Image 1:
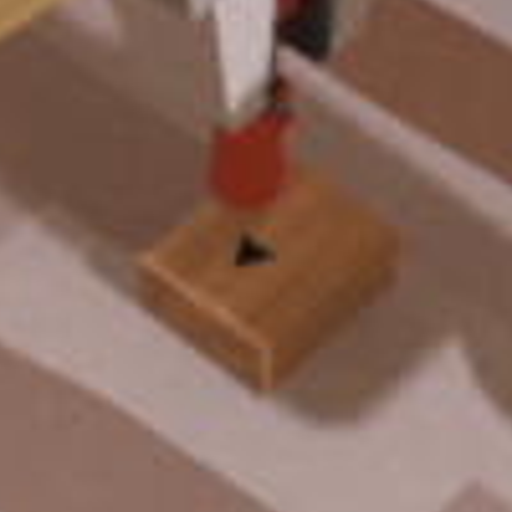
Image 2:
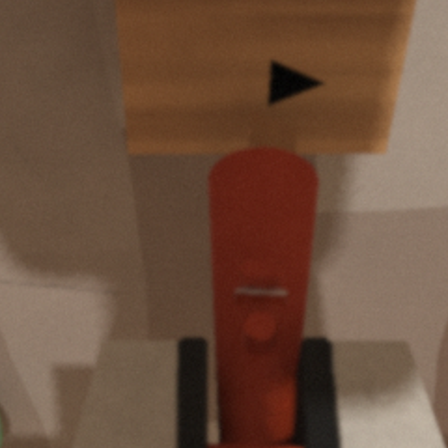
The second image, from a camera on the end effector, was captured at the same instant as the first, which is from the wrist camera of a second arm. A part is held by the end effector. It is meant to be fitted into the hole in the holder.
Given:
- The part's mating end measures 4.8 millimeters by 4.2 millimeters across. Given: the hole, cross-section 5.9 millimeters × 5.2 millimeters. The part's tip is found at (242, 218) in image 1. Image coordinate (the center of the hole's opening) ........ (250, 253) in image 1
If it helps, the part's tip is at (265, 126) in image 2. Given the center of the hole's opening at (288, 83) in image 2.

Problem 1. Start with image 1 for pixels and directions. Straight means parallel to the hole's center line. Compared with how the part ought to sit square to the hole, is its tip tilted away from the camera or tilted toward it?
Toward it
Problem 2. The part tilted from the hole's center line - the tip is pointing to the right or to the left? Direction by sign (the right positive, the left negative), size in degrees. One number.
-2
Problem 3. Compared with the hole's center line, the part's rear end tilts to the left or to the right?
right
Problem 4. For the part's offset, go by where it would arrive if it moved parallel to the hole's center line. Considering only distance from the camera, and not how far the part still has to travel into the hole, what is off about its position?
It is too far from the camera
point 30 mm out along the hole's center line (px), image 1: (253, 80)
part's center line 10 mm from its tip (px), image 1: (245, 160)
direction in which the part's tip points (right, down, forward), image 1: [-0.02, 0.63, 0.78]
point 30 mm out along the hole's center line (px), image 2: (306, 372)
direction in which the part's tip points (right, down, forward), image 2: [0.06, -0.81, 0.58]
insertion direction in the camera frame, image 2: [0.00, -0.81, 0.59]
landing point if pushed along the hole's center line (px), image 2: (264, 108)
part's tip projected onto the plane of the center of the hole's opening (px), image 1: (242, 230)
